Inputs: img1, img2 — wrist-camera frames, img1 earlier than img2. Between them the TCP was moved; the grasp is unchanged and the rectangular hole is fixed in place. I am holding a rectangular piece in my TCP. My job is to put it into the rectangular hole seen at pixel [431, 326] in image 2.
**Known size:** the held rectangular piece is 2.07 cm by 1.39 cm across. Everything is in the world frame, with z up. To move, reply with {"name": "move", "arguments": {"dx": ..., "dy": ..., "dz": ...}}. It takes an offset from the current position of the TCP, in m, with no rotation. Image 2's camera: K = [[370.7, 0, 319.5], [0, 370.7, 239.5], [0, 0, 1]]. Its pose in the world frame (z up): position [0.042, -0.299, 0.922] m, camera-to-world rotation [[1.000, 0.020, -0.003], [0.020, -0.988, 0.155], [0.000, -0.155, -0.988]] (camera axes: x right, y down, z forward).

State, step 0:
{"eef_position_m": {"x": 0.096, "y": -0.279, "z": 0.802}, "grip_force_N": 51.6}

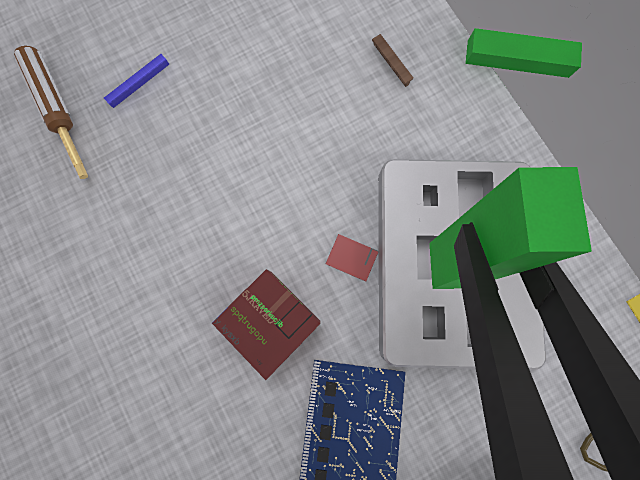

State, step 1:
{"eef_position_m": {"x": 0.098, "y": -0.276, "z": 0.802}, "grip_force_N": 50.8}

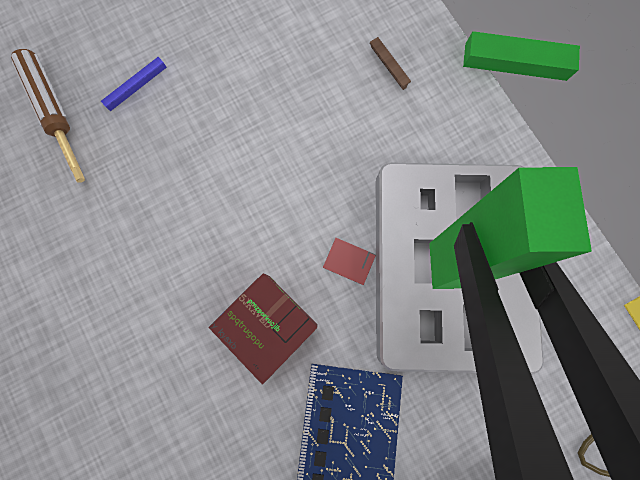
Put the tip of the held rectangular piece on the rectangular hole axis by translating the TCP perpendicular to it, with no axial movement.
{"name": "move", "arguments": {"dx": 0.017, "dy": -0.033, "dz": 0.000}}
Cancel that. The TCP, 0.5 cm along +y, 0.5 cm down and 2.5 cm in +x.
{"name": "move", "arguments": {"dx": 0.025, "dy": 0.005, "dz": -0.005}}
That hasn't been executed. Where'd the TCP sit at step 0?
{"x": 0.096, "y": -0.279, "z": 0.802}
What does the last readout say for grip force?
50.8 N
